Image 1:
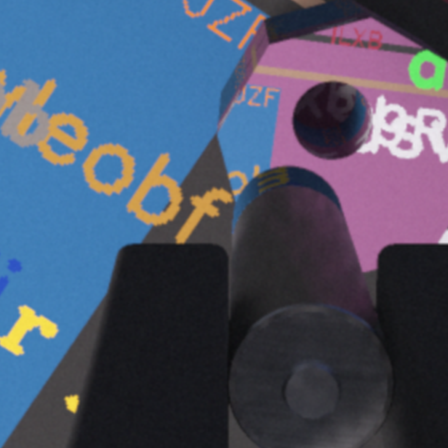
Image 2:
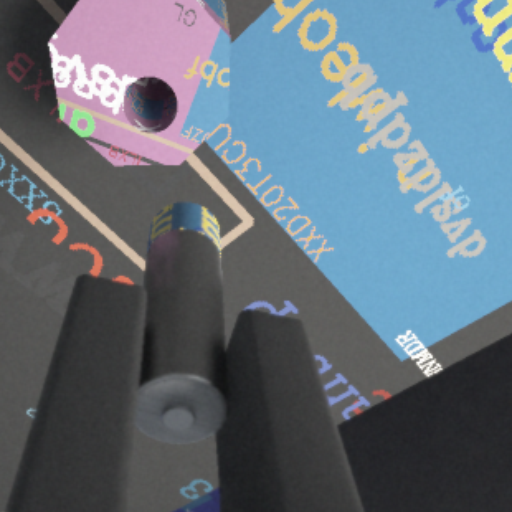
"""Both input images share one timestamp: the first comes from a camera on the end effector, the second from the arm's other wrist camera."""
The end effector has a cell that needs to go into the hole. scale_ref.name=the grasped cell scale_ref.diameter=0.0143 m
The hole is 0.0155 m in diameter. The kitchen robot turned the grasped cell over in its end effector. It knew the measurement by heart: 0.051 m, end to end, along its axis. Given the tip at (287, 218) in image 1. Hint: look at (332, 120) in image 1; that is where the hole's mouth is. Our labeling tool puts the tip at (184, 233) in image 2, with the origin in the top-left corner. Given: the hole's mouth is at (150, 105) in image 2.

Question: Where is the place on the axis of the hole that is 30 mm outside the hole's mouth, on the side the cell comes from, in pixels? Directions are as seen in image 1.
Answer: (348, 157)
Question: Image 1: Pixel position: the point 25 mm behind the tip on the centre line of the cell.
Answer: (296, 284)
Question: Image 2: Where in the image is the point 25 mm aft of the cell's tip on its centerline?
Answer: (182, 307)
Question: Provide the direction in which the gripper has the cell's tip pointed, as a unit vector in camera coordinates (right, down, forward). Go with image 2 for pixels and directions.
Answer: [0.02, -0.67, 0.74]
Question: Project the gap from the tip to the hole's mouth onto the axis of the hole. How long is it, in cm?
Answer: 6.64 cm
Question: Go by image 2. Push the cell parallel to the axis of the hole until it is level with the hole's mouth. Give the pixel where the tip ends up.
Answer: (189, 118)
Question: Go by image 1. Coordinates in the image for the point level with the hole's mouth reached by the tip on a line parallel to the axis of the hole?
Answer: (272, 117)
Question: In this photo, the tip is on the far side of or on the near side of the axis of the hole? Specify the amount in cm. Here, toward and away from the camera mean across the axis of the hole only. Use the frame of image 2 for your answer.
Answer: far side, 0.19 cm
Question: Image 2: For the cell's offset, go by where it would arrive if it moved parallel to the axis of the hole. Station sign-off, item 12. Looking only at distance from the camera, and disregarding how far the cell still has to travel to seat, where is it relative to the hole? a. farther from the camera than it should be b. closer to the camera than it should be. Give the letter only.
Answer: a
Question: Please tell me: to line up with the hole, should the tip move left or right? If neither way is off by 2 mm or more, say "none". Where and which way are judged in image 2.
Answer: left
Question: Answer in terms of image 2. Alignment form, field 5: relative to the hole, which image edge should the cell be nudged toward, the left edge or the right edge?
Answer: Left edge
